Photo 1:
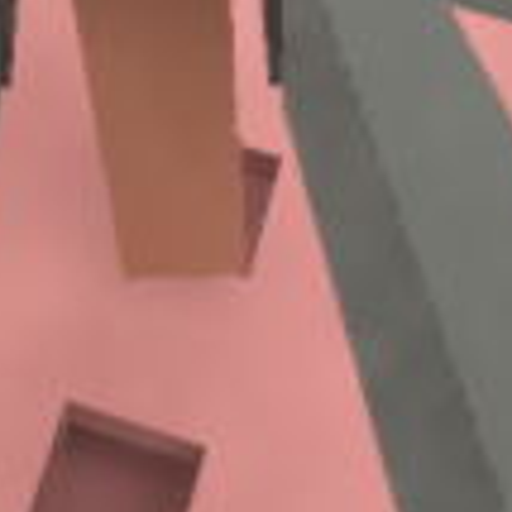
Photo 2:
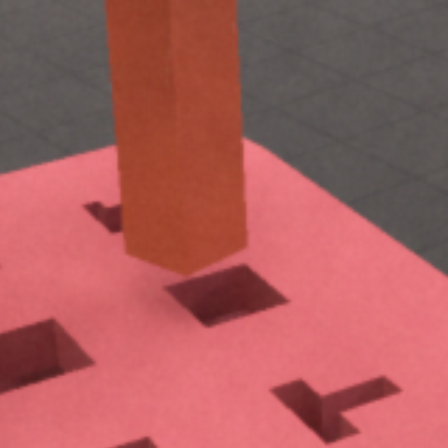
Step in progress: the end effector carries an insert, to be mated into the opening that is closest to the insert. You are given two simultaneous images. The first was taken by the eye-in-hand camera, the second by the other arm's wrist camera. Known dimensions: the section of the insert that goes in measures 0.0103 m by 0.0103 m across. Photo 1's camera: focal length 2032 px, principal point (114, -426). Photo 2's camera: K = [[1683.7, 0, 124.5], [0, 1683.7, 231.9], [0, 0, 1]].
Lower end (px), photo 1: (184, 217)
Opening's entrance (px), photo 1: (203, 198)
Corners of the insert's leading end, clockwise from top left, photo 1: (123, 162), (241, 157), (247, 275), (123, 279)
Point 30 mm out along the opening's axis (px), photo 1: (208, 55)
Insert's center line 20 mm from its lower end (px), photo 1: (171, 114)
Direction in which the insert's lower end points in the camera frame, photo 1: [0.07, 0.64, 0.76]
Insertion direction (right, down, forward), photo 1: [0.02, 0.61, 0.79]
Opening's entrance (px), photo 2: (226, 294)
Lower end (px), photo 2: (186, 250)
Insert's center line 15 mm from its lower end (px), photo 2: (178, 132)
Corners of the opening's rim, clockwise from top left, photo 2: (162, 287), (244, 263), (291, 302), (206, 328)
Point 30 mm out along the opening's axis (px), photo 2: (215, 64)
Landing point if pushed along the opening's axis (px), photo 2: (189, 303)
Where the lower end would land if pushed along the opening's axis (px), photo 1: (183, 247)
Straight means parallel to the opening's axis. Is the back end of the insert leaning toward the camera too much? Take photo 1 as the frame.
No
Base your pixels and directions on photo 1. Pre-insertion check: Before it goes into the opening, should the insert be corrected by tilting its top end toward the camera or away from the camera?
Its top end should be tilted 2° toward the camera.
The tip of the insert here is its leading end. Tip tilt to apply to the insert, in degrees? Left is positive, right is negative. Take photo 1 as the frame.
+3°
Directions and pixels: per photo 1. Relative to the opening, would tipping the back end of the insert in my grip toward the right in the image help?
Yes
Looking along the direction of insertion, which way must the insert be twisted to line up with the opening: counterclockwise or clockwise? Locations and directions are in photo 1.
clockwise
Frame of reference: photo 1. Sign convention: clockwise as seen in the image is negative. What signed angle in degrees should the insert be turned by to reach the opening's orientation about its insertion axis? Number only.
-18
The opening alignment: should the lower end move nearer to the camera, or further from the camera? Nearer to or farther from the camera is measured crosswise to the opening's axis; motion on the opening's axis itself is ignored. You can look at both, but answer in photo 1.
Further
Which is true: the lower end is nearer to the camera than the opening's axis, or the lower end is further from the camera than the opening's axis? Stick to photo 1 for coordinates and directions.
Nearer
